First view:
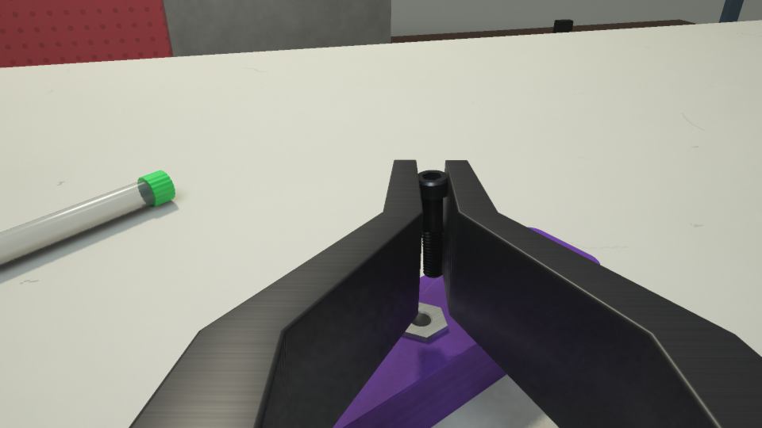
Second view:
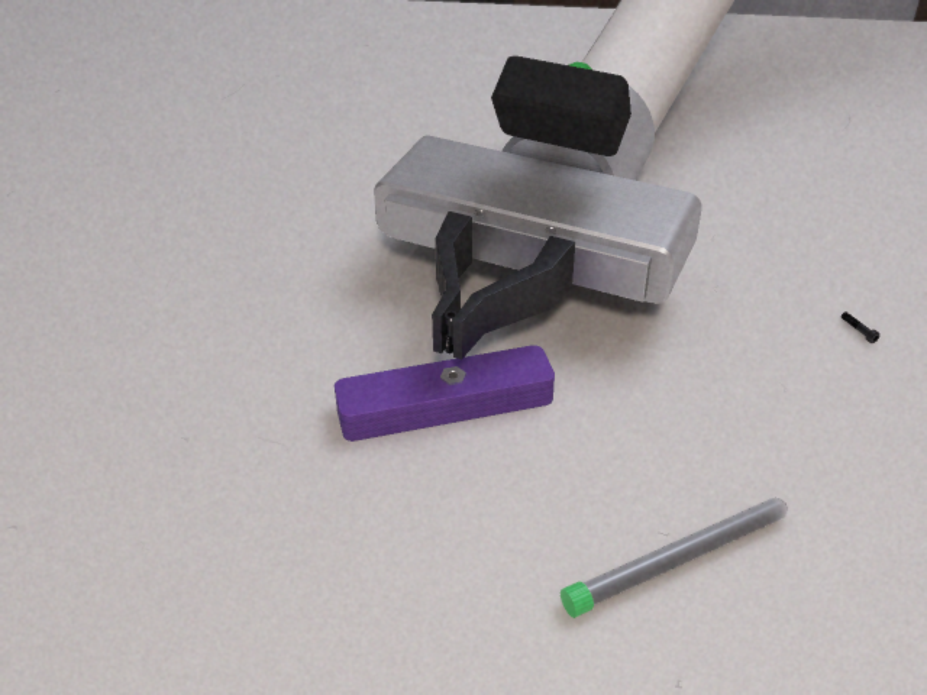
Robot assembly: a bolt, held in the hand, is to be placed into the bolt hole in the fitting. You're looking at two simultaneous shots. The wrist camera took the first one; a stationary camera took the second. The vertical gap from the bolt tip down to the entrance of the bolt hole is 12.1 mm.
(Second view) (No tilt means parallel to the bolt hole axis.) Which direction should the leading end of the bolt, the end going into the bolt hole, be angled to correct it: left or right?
right

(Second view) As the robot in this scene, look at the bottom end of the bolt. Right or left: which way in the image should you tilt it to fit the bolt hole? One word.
right

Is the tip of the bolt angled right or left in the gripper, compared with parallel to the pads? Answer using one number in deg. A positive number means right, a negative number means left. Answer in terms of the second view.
-3.8

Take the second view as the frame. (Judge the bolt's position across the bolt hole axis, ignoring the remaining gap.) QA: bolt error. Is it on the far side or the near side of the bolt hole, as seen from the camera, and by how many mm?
Far side, 1.7 mm

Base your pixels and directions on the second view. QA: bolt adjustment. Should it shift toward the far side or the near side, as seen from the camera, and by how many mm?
Near side, 1.7 mm

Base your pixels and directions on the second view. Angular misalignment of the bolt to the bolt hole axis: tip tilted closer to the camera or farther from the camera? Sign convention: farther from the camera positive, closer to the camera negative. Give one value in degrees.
3.2

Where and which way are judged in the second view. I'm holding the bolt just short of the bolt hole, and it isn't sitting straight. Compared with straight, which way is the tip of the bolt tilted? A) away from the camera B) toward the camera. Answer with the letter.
A

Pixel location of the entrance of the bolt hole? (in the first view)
(420, 318)

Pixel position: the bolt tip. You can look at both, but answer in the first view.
(433, 272)

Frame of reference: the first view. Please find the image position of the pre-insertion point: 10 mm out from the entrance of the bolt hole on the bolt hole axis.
(422, 278)

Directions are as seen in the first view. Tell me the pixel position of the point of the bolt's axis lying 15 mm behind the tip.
(432, 202)

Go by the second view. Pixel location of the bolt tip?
(449, 350)

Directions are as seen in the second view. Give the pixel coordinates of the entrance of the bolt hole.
(453, 374)

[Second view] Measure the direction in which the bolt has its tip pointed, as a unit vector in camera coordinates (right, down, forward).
[-0.04, 0.72, 0.69]

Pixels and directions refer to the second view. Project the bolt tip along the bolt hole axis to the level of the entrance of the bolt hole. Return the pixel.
(450, 372)

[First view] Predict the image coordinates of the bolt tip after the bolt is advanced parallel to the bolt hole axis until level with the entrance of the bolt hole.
(430, 321)

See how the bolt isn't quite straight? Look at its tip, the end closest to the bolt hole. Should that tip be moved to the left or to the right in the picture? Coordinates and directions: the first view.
Left

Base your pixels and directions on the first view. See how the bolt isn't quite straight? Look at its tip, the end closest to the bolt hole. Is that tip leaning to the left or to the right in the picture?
Right

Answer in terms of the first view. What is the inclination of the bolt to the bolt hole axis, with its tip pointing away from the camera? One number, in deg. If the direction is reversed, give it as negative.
-1.3
